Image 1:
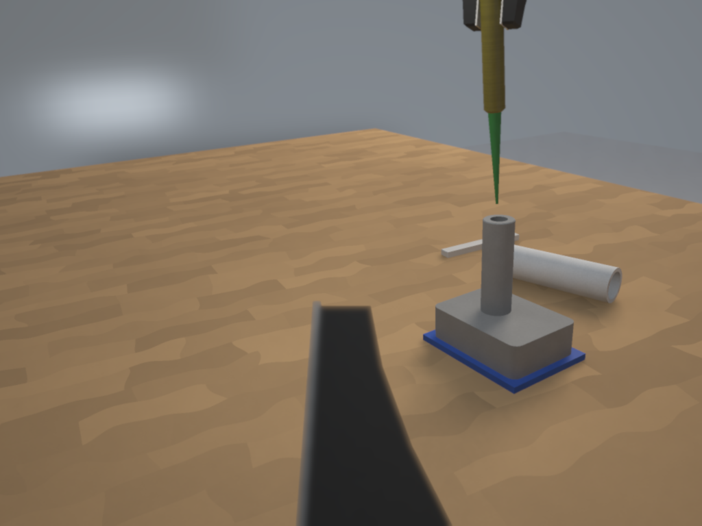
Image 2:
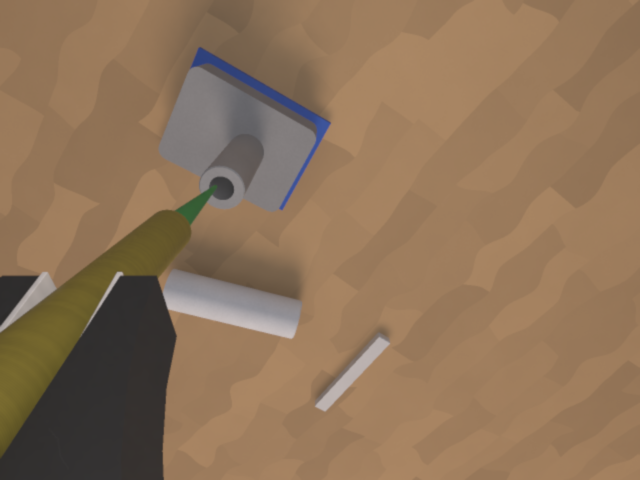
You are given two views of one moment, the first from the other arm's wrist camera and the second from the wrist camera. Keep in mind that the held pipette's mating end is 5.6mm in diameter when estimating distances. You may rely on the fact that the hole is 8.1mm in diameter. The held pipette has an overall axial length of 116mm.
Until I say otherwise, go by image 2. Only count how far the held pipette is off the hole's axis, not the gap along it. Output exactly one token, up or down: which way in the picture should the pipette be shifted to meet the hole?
down
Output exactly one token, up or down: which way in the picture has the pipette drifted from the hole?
up
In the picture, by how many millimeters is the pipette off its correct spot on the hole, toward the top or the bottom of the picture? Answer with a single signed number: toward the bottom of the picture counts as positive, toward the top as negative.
-3.4 mm
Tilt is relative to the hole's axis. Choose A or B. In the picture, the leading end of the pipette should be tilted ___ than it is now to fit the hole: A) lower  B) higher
B
